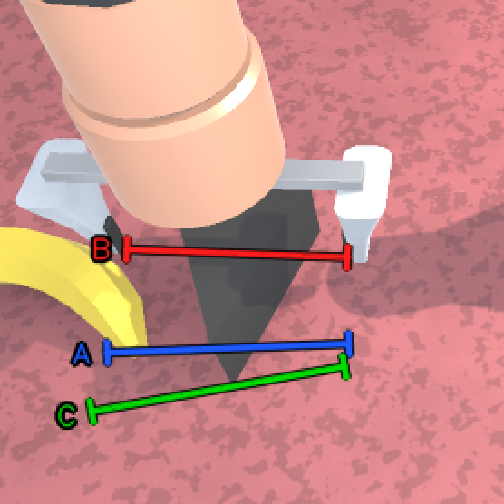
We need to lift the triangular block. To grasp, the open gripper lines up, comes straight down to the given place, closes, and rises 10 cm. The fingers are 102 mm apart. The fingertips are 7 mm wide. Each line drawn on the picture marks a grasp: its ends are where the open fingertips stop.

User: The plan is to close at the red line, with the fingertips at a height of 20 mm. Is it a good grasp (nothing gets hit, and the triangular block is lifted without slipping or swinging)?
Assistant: Yes
